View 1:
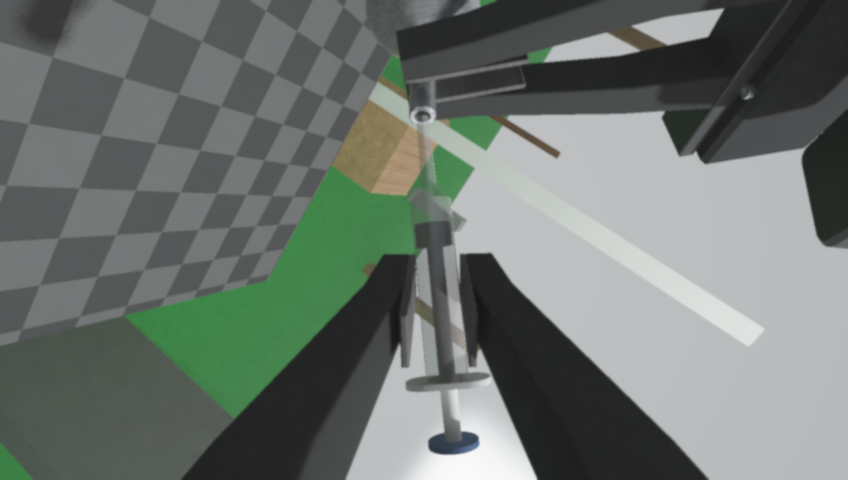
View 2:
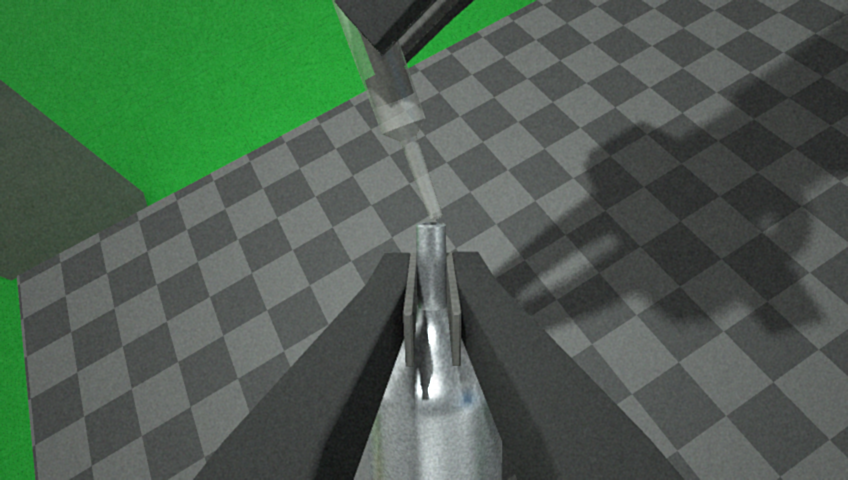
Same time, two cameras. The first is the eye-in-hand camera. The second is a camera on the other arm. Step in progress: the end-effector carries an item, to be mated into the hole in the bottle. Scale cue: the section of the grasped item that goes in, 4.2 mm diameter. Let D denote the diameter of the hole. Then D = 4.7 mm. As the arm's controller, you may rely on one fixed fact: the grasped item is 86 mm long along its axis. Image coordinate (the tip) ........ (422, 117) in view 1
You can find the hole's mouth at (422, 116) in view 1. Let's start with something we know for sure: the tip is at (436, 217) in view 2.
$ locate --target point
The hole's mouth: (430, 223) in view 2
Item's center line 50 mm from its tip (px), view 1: (439, 300)
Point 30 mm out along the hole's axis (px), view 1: (422, 211)
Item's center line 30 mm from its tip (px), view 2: (393, 98)
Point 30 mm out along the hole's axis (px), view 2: (428, 97)
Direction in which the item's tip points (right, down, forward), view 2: [0.34, 0.91, 0.22]
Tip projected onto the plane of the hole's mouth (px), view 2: (436, 223)
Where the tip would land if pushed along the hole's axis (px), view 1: (422, 113)
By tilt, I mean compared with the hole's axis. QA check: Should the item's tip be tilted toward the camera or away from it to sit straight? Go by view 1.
The tip should be tilted 18° away from the camera.
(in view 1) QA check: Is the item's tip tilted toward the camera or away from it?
The tip is tilted 18° toward the camera.
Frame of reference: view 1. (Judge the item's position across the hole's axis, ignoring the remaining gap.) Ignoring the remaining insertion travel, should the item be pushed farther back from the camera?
Yes.
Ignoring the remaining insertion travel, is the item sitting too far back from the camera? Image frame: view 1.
No.
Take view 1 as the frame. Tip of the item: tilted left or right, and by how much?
Left by 5°
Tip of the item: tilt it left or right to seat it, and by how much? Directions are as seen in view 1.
Right by 5°
